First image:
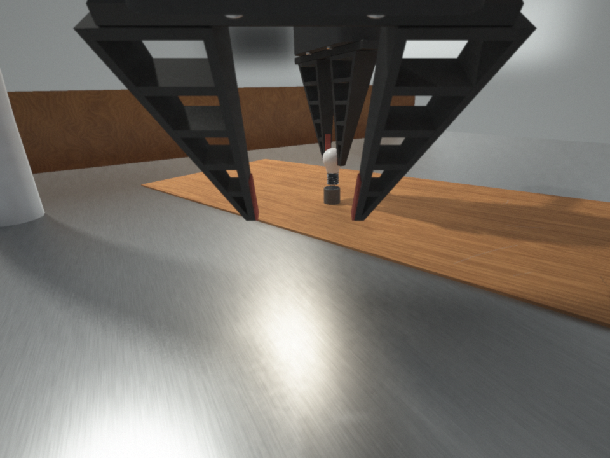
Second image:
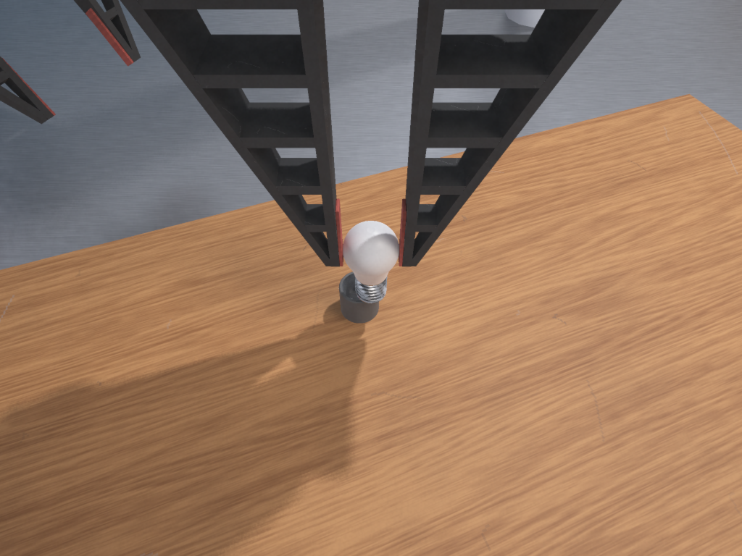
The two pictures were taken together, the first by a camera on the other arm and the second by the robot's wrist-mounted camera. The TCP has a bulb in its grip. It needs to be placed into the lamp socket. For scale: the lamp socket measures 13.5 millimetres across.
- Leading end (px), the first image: [332, 184]
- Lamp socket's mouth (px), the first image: [331, 187]
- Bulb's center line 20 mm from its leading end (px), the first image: [332, 163]
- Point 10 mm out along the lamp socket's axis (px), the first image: [331, 177]
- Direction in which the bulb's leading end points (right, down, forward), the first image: [0.03, 0.93, 0.37]
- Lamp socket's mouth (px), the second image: [359, 286]
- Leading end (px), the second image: [370, 291]
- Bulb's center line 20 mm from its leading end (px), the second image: [370, 257]
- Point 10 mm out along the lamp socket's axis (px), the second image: [358, 270]
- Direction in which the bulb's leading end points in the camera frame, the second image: [0.00, 0.61, 0.80]
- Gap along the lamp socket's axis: 2.0 mm
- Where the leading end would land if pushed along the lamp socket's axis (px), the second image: [370, 294]
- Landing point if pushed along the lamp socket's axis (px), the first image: [332, 186]
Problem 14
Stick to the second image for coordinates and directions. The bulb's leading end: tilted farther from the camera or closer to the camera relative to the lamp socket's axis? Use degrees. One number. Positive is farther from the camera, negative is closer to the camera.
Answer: 0
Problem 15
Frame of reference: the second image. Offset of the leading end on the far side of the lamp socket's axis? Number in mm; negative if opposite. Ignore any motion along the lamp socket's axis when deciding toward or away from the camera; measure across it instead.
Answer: -4.1
